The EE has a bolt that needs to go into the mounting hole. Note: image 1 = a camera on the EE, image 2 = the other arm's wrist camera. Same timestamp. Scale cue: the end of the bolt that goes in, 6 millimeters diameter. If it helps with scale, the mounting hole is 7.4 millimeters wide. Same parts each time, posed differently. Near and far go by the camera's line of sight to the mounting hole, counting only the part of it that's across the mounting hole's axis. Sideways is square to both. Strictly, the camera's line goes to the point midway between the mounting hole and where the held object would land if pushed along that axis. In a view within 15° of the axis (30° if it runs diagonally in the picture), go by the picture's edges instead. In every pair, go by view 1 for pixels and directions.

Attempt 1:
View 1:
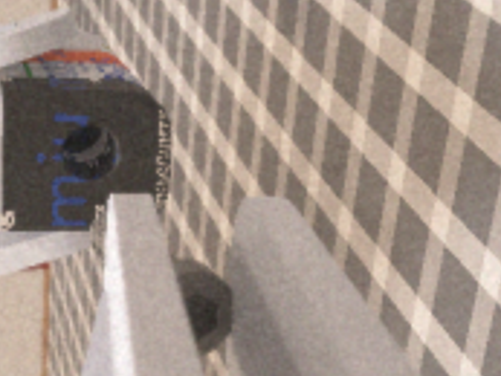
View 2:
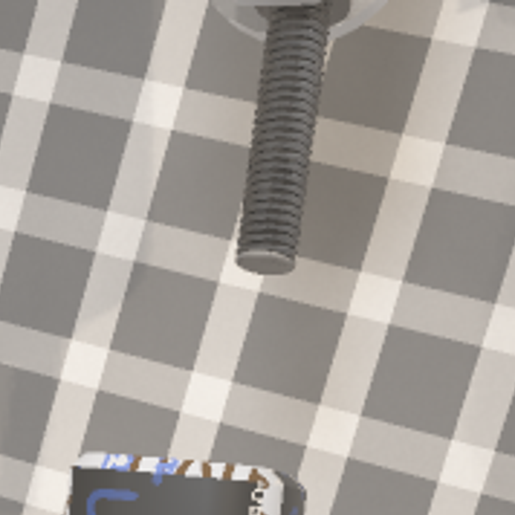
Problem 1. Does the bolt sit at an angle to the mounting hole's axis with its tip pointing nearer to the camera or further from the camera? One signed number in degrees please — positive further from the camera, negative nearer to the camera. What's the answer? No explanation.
-4
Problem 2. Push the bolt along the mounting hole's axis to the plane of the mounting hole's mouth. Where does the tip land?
x=93, y=192
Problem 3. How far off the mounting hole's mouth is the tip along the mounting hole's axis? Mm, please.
19.4 mm

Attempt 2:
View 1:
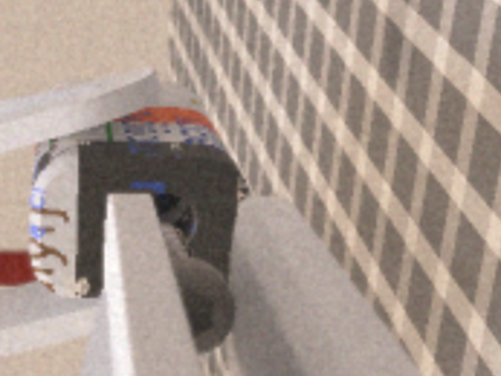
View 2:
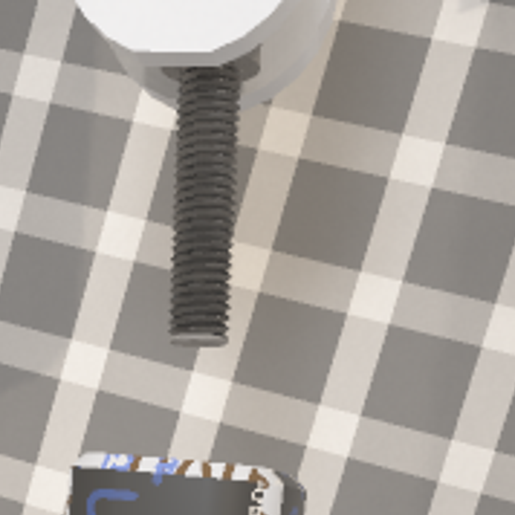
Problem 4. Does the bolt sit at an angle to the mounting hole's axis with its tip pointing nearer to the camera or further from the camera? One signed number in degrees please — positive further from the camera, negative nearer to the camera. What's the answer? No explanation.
3
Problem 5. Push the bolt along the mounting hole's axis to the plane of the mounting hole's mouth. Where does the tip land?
x=156, y=221
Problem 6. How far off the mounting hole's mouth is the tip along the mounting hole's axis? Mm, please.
11.6 mm

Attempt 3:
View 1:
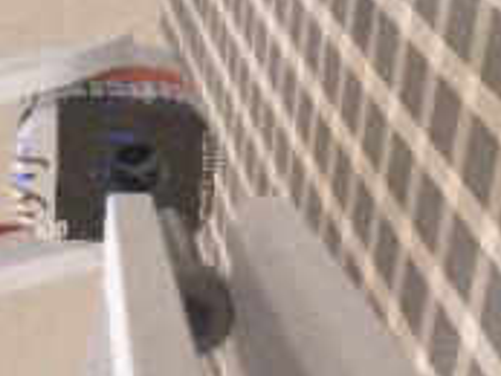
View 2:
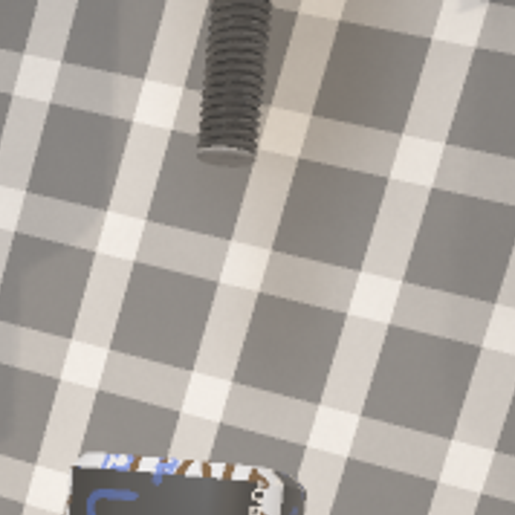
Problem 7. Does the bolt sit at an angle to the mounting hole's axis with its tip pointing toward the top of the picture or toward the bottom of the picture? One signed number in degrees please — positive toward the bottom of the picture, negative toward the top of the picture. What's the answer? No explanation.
0
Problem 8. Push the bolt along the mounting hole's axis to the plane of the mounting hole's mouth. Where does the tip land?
x=151, y=171
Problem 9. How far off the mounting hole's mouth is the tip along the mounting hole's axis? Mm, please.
29.3 mm

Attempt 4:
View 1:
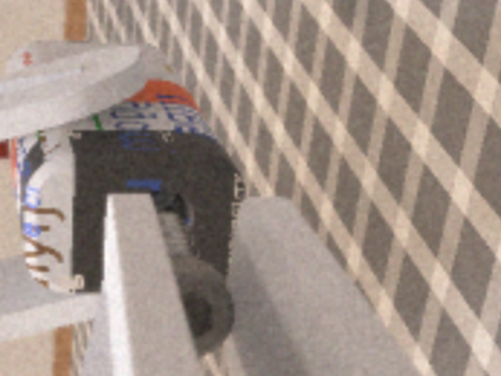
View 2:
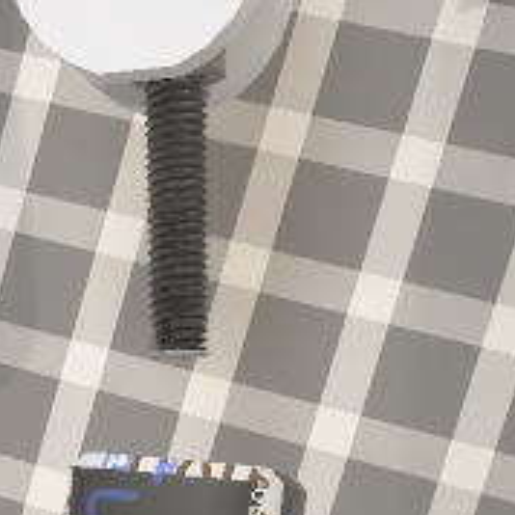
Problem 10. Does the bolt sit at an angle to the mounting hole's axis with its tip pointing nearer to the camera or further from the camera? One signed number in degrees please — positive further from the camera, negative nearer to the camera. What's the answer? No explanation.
7
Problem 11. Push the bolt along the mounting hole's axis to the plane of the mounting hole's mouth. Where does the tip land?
x=153, y=205
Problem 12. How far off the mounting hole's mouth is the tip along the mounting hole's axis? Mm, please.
10.2 mm
